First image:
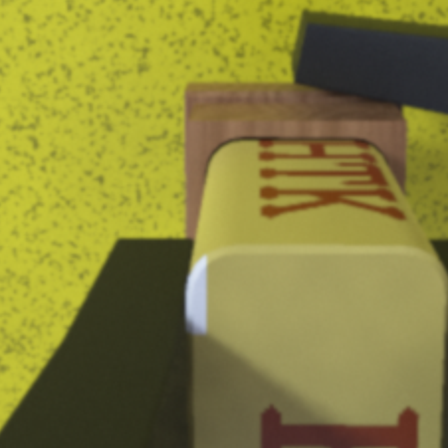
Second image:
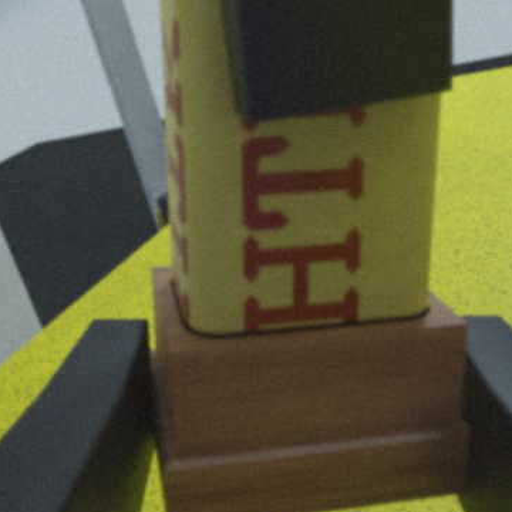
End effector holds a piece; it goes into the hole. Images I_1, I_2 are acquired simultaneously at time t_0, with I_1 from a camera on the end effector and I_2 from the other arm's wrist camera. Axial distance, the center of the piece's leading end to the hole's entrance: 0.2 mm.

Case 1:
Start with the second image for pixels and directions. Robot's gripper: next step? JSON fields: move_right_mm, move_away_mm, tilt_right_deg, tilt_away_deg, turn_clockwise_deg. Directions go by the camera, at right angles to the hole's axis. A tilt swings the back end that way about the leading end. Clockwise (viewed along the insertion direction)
{"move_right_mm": 0.0, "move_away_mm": 0.0, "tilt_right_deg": 0, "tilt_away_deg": 0, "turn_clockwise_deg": 0}
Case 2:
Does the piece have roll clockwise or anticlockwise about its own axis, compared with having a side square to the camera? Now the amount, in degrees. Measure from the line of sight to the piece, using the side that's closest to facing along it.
15° anticlockwise
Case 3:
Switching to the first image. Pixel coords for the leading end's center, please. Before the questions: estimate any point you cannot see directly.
[296, 255]
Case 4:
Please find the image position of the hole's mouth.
[296, 255]
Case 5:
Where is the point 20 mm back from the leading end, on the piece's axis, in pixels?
[303, 311]
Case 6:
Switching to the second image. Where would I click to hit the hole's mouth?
[293, 292]
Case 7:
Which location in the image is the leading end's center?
[293, 291]
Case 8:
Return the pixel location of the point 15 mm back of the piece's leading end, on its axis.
[294, 183]
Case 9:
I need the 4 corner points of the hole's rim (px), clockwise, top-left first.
[166, 271], [374, 254], [443, 317], [186, 342]
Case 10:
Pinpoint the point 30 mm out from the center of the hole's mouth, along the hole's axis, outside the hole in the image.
[294, 66]
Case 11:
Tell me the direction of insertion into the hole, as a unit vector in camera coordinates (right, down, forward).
[0.02, 0.95, 0.31]
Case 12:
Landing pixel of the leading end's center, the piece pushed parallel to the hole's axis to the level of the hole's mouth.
[293, 292]
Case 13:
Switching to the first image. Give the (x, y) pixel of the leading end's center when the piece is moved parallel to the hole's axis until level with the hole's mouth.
[296, 255]
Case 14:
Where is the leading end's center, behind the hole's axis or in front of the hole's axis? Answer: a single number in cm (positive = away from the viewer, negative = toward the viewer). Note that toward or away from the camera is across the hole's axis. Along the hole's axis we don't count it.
0.0
